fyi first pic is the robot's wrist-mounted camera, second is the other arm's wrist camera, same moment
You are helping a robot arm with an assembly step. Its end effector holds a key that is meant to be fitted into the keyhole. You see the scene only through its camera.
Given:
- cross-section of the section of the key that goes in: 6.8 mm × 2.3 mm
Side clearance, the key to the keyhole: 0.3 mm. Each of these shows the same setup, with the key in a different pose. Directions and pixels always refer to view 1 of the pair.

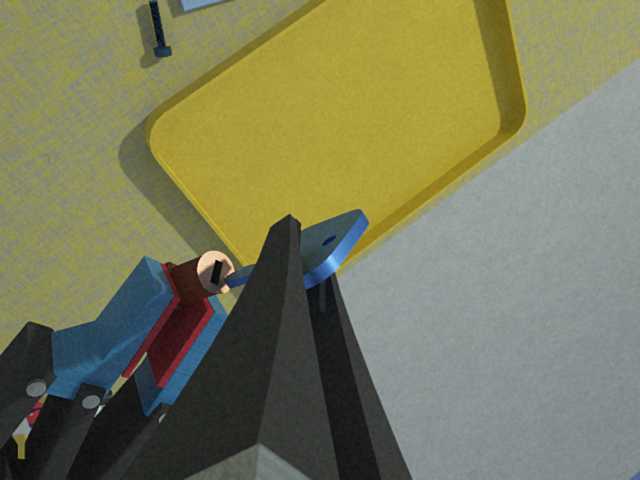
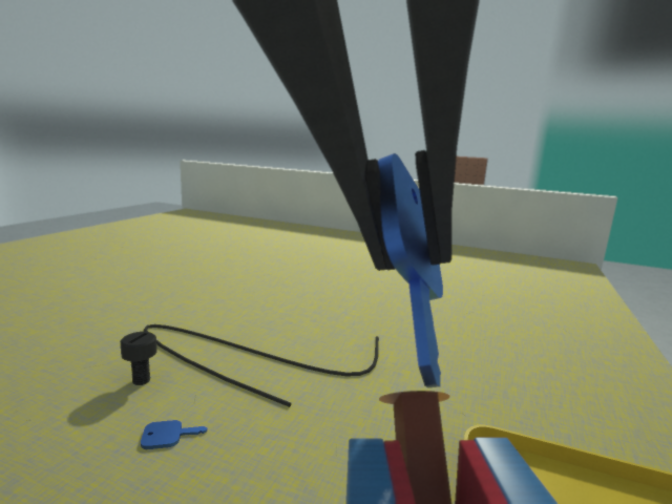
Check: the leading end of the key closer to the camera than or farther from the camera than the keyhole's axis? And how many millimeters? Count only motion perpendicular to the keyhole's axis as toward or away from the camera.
Farther, 1.6 mm
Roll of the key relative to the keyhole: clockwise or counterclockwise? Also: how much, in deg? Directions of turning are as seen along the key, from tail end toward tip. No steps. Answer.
Clockwise, 30 degrees
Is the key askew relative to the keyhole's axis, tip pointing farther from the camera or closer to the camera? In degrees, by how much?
Farther, 1 degree
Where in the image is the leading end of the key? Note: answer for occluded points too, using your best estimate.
(227, 280)

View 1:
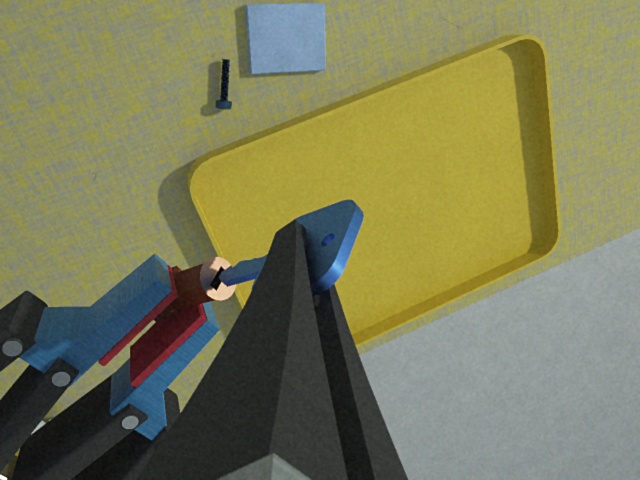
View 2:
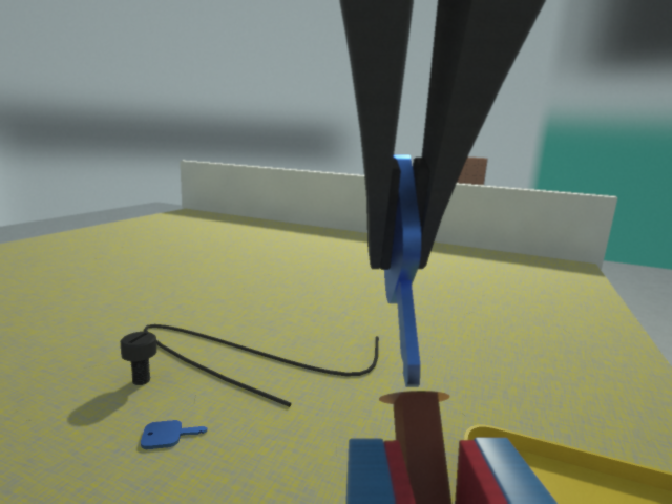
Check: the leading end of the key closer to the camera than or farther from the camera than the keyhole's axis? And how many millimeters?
0.0 mm
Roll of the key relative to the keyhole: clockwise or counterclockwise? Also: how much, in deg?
0 degrees
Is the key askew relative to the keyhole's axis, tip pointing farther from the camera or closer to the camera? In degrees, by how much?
0 degrees
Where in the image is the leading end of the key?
(223, 277)

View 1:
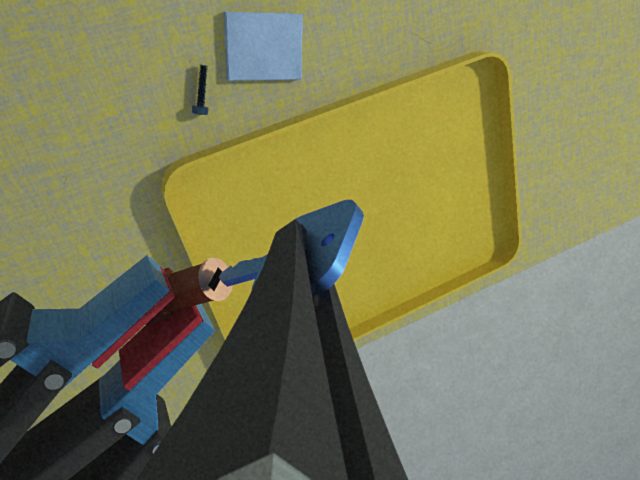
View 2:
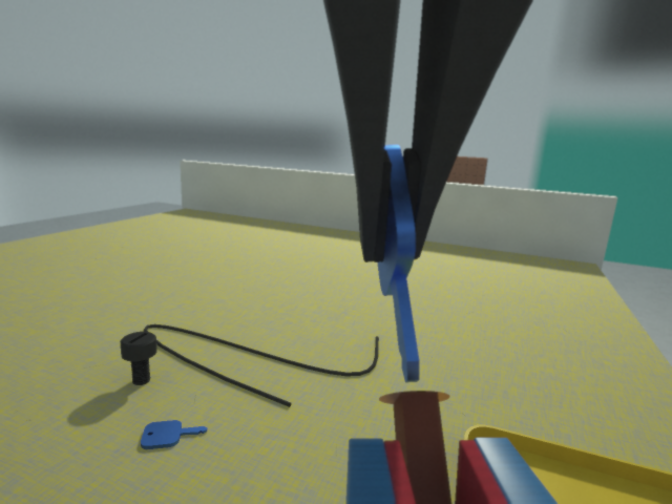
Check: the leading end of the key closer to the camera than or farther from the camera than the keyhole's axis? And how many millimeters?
0.0 mm
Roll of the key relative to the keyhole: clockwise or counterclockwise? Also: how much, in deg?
0 degrees
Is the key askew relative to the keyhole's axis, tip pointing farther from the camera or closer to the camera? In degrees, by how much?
Farther, 5 degrees
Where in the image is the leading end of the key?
(223, 277)

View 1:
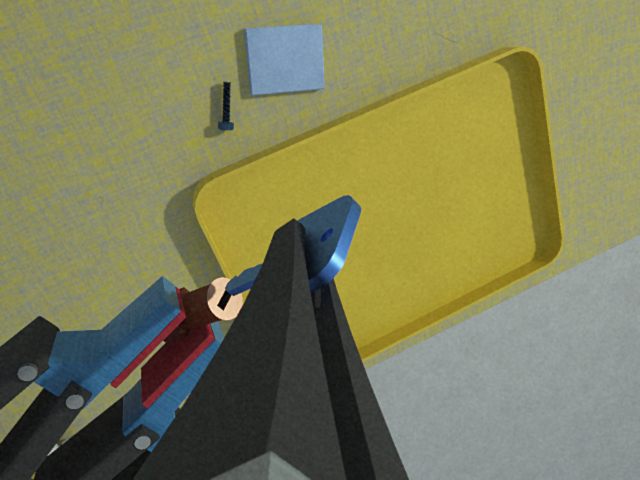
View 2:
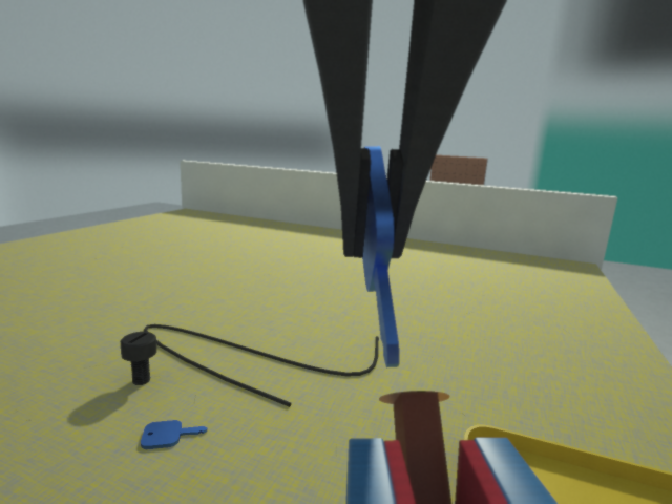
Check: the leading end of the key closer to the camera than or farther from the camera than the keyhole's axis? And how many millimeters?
Closer, 2.1 mm
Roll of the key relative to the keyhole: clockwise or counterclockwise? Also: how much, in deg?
0 degrees
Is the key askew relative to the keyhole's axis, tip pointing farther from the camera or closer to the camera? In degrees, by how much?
0 degrees
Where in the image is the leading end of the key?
(228, 287)
